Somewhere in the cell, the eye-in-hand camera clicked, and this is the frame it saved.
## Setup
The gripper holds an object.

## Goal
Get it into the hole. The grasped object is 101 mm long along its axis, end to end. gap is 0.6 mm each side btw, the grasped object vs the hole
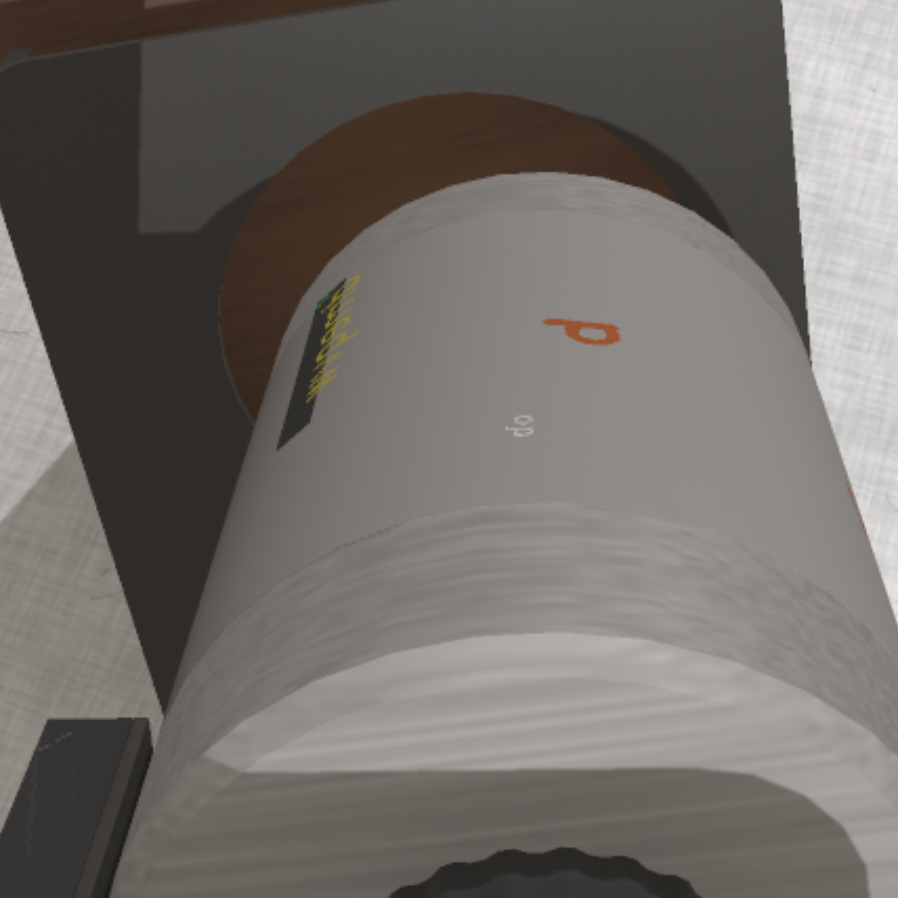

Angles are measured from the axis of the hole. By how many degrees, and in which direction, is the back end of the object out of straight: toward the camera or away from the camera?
2.2°, toward the camera

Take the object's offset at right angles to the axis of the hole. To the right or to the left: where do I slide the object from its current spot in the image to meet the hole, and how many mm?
To the left, 8.0 mm

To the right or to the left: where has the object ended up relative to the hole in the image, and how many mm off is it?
To the right, 8.0 mm

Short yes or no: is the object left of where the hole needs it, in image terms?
No

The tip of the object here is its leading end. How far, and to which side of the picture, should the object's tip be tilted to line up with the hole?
4.6° to the left

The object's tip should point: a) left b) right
a
